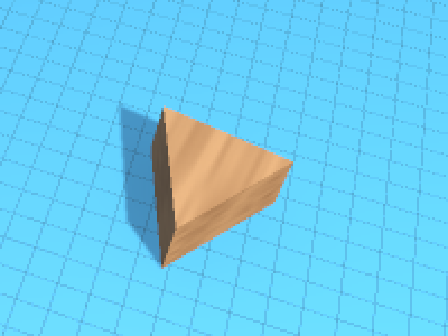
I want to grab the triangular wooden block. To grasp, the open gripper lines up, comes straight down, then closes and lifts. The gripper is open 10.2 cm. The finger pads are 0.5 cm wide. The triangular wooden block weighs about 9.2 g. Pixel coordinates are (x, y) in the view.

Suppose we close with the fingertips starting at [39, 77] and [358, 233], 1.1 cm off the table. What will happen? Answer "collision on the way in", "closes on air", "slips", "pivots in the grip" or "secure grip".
secure grip
